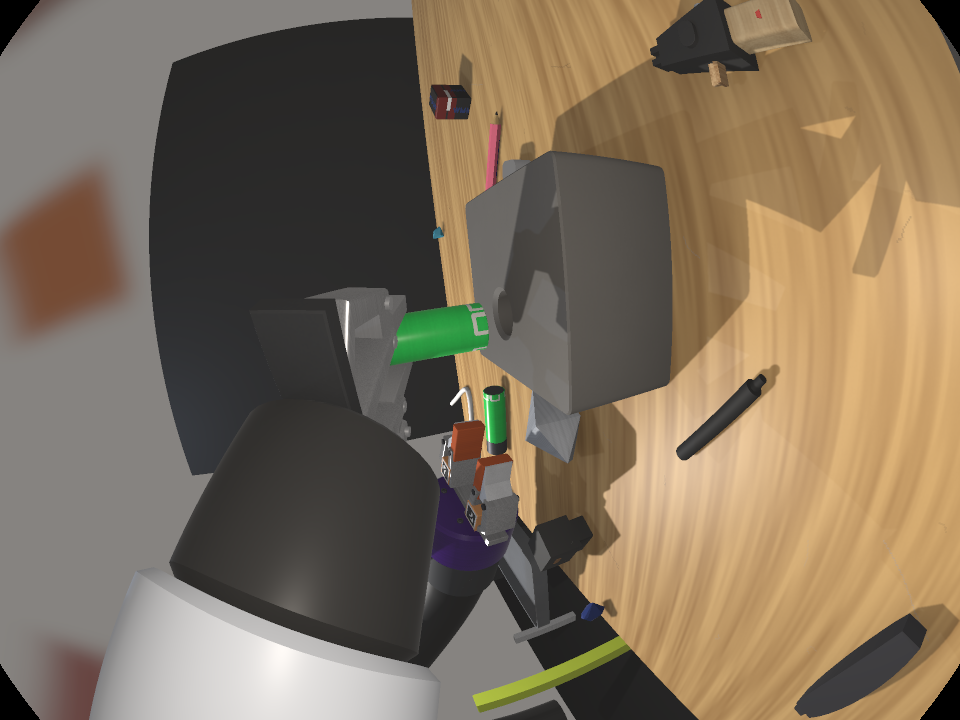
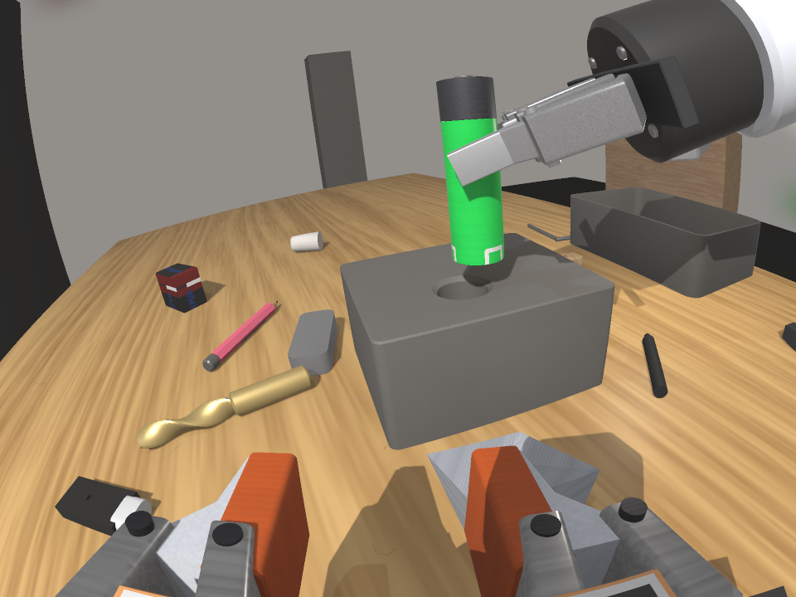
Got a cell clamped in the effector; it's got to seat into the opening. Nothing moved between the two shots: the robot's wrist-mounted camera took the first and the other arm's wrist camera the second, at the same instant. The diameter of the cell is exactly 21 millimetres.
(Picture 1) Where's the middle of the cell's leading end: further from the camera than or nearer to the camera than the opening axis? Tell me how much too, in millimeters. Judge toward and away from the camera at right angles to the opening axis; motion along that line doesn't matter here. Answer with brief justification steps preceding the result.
Picture 1: tip at x=481, y=325, opening at x=502, y=313
Picture 2: tip at x=478, y=257, opening at x=462, y=286
Let g be the gap along the axis, d the offset away from picture 1's camera, and s the offset downward in picture 1
s ≈ 4.0 mm
In picture 1 it looks 9.8 mm out along the axis: 0.94 g + 0.35 d = 9.8
In picture 2 it looks 7.2 mm across the axis (right is positive): -0.85 d + 0.52 s = 7.2
Solving: g = 12.7 mm, d = -6.0 mm
Final answer: 6.0 mm nearer
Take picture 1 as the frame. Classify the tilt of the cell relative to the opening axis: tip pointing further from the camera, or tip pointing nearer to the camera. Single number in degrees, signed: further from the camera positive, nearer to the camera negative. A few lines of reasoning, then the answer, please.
If it were straight, the cell would be seen about 73° from end-on
It's seen about 73° from end-on
Its tail end leans 73 - 73 = 0°
Final answer: 0
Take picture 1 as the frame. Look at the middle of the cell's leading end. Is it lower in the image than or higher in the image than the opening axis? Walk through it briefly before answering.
Tip at x=481, y=325, opening at x=502, y=313
Gap along the axis ≈ 12.7 mm
Pushed straight in, it lands at x=507, y=321
Its miss has a component of 8.7 px toward the bottom of the picture
Scale that way ≈ 2.15 px/mm
Offset = 8.7 / 2.15 = 4.0 mm
Final answer: lower
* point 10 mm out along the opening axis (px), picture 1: x=482, y=316
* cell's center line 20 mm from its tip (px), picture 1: x=437, y=332
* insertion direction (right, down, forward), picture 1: [0.95, -0.17, 0.27]
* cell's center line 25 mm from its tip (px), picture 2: x=474, y=196
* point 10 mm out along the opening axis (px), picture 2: x=461, y=264
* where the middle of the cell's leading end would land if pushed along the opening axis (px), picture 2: x=479, y=286
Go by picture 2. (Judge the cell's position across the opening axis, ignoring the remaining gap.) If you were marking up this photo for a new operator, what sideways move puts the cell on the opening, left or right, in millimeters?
Left, 7.2 mm
